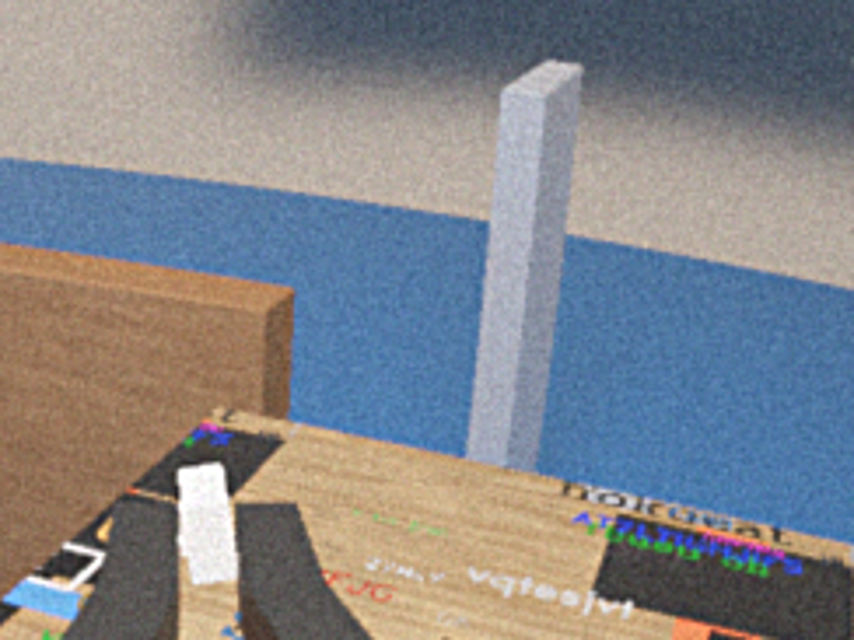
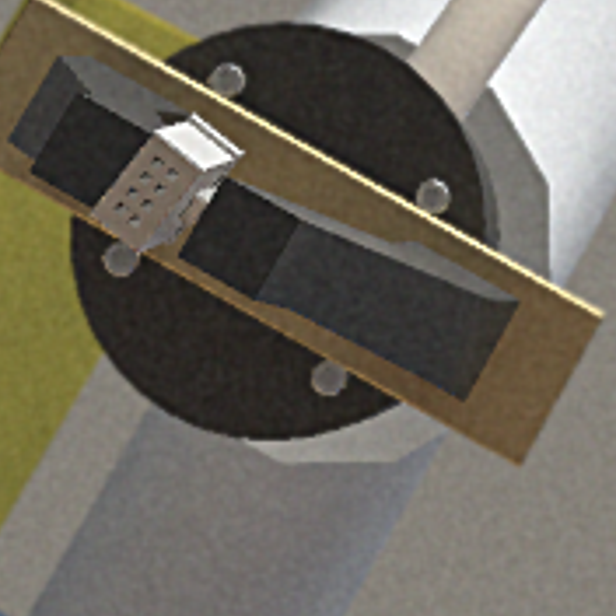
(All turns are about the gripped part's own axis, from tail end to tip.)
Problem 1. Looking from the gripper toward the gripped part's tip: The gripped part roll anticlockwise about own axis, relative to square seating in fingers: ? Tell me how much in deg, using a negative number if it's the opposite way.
+9

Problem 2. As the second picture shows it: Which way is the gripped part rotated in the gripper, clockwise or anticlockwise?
clockwise

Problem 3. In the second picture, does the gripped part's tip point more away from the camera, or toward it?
toward

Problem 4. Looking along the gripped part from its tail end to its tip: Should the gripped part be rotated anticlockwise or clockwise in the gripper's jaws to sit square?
clockwise
